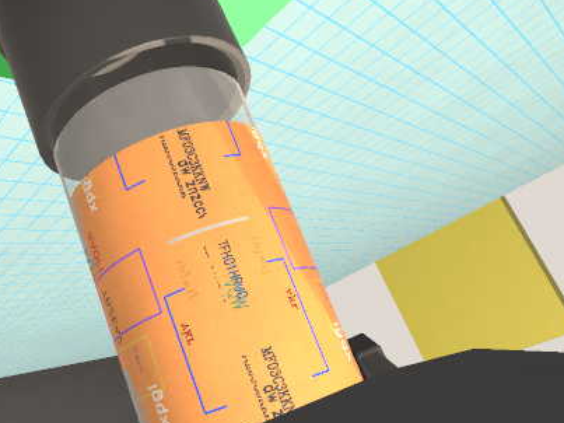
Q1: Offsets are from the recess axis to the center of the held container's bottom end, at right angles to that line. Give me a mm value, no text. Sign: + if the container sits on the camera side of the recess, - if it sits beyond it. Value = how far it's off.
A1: 3

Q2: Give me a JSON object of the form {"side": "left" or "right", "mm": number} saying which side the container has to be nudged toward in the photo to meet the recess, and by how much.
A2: {"side": "right", "mm": 1}

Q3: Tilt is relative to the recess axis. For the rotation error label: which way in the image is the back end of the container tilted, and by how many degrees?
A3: Left, 2°

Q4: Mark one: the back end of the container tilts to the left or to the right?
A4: left

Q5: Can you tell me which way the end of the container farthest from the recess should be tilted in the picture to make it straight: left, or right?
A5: Right

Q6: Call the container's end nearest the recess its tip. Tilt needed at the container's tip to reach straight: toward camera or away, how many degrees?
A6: Away, 3°
